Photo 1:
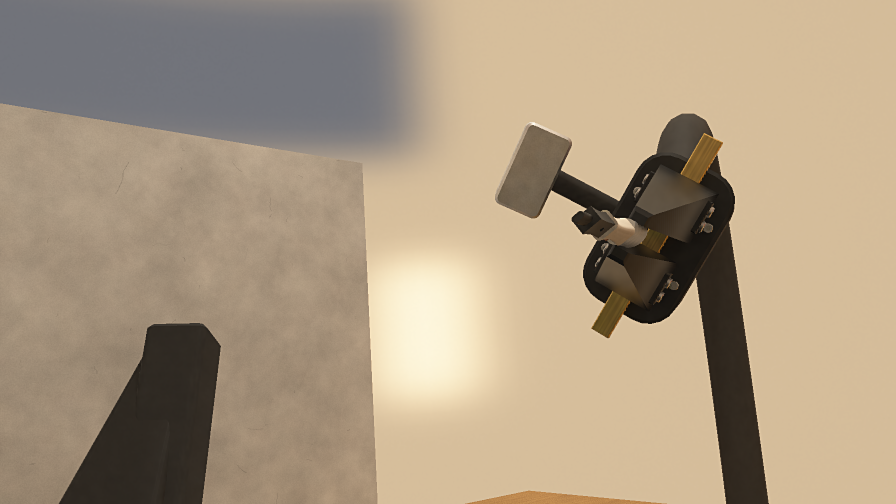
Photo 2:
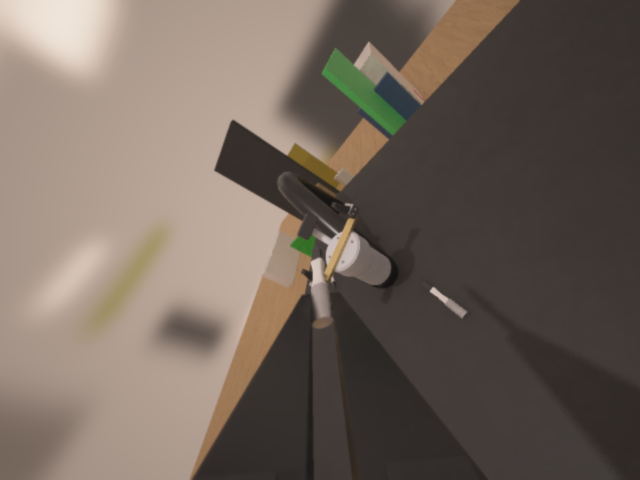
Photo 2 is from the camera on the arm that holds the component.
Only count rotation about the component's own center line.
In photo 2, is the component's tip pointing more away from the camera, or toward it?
away
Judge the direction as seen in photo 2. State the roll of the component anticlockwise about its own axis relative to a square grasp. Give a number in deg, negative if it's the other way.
21
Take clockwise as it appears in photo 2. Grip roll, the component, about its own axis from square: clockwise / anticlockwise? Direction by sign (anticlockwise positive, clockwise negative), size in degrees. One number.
21
